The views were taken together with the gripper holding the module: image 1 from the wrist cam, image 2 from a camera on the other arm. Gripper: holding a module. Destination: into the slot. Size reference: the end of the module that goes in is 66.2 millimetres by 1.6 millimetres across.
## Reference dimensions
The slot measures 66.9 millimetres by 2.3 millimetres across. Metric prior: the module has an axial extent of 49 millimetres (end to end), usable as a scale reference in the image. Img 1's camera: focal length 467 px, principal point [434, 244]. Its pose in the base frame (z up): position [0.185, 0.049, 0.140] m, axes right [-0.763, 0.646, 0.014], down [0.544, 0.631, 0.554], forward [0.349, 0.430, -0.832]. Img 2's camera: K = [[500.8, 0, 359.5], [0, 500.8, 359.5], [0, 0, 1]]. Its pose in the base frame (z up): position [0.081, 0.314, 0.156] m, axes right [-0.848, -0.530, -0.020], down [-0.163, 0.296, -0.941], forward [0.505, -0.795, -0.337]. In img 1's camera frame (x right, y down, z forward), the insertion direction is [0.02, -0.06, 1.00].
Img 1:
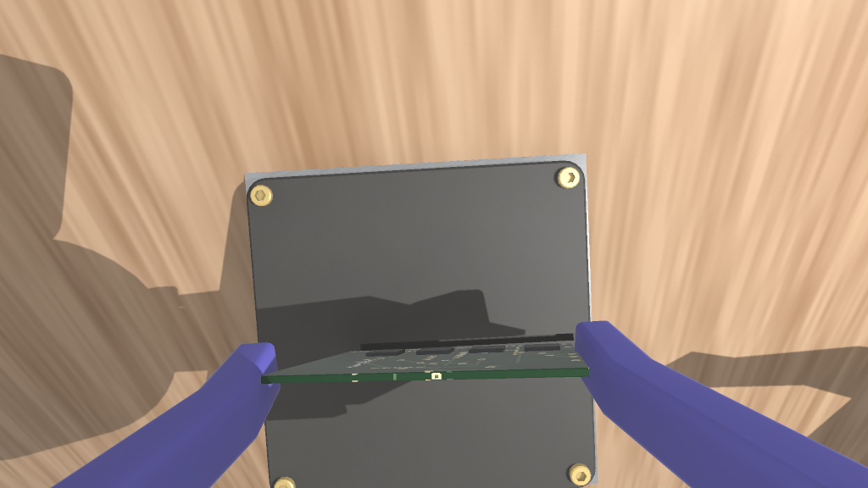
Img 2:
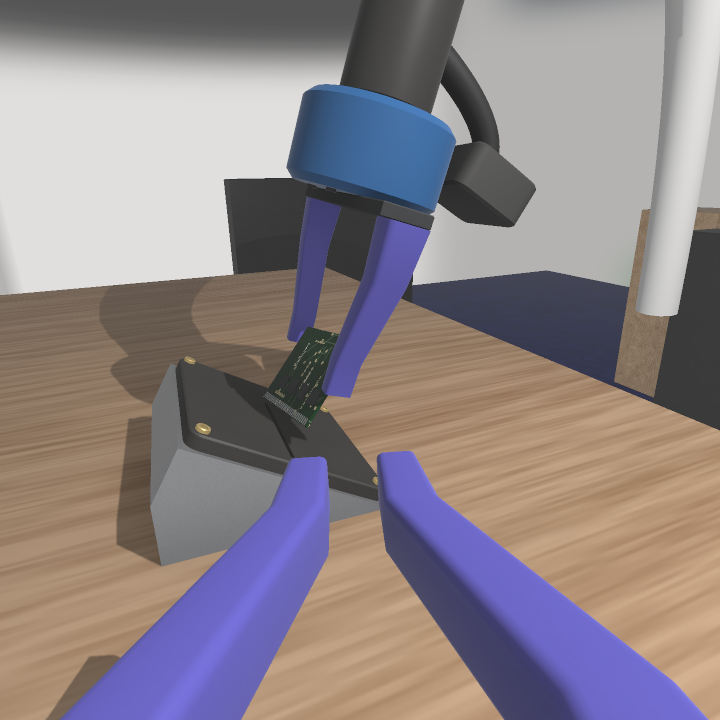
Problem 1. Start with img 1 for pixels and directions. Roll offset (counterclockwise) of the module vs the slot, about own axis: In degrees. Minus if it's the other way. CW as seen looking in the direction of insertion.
1
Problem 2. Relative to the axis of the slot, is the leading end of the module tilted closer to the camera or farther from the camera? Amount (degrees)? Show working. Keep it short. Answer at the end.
Leading end at [455, 350]
30 mm back along its center line: [433, 363]
If it were straight, that would be at [459, 387]
The difference has a component of 25.8 px closer to the camera
At about 4.2 px/mm, that's 25.8 / 4.2 = 6.1 mm
Its back end leans asin(6.1 / 30) = 12° that way, so its leading end points farther from the camera
Answer: 12 deg farther
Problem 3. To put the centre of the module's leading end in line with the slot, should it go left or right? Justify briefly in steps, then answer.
Leading end at [455, 350], slot at [466, 342]
Gap along the axis ≈ 8.0 mm
Pushed straight in, it lands at [454, 342]
Its miss has a component of 11.7 px left
Scale that way ≈ 3.19 px/mm
Offset = 11.7 / 3.19 = 3.7 mm
Answer: Right
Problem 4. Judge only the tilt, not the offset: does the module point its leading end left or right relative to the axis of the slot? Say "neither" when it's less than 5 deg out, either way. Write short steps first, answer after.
Leading end at [455, 350]
30 mm back along its center line: [433, 363]
If it were straight, that would be at [459, 387]
The difference has a component of 22.2 px left
At about 4.28 px/mm, that's 22.2 / 4.28 = 5.2 mm
Its back end leans asin(5.2 / 30) = 10° that way, so its leading end points right
Answer: Right
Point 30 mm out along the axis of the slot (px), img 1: [472, 374]
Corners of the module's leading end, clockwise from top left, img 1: [354, 351], [566, 343], [566, 349], [354, 356]
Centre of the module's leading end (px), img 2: [282, 410]
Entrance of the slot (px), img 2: [277, 427]
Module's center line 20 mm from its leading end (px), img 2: [302, 378]
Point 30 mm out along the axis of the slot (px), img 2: [302, 376]
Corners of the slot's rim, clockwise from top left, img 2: [263, 402], [267, 403], [294, 457], [290, 456]
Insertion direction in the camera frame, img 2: [-0.45, 0.88, 0.12]
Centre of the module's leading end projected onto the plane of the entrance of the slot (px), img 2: [276, 424]
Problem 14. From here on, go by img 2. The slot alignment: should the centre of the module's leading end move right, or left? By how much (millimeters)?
1.4 mm right
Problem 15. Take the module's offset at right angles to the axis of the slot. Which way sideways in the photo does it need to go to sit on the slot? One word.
right
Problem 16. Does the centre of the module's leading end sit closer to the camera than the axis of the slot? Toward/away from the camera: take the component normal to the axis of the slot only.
No
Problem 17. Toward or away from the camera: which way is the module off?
Away from the camera
